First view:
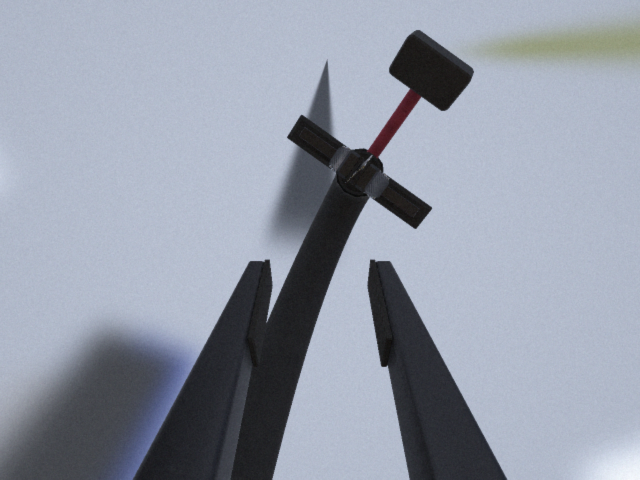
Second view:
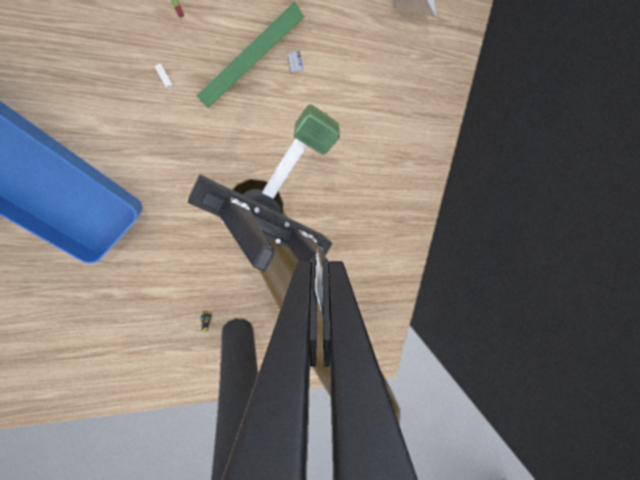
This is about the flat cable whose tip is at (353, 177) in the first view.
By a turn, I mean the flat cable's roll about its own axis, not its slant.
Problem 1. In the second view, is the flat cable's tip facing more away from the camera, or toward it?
away
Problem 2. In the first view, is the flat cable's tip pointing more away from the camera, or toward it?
toward
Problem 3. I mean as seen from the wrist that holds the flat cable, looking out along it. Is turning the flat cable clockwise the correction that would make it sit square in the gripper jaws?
yes
